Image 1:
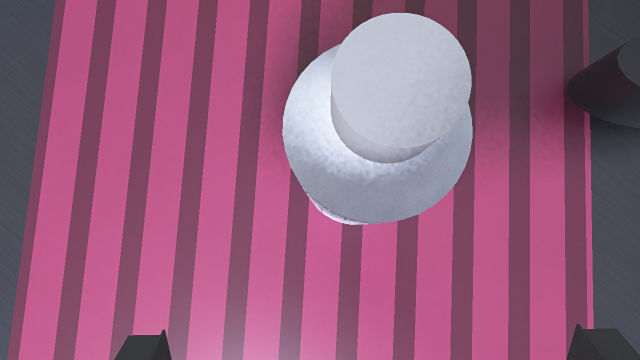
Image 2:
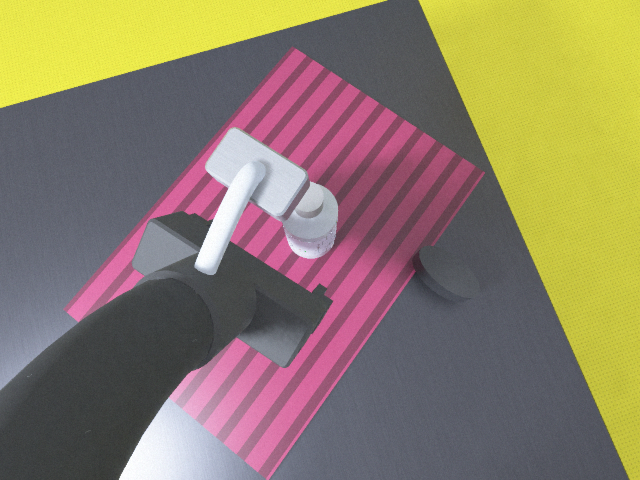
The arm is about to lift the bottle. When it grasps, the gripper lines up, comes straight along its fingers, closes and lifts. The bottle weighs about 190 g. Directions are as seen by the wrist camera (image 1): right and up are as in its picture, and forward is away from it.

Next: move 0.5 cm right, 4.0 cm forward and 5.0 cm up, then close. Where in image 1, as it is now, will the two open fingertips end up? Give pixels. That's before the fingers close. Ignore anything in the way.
(225, 171) and (515, 165)

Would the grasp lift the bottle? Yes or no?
Yes

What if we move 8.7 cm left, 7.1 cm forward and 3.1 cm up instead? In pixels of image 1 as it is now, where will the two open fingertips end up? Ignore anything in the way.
(30, 217) and (269, 213)

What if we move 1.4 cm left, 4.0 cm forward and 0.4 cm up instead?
(173, 298) and (463, 293)

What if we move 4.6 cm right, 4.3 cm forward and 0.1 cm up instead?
(336, 304) and (623, 300)

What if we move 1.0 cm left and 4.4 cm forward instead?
(186, 306) and (469, 302)
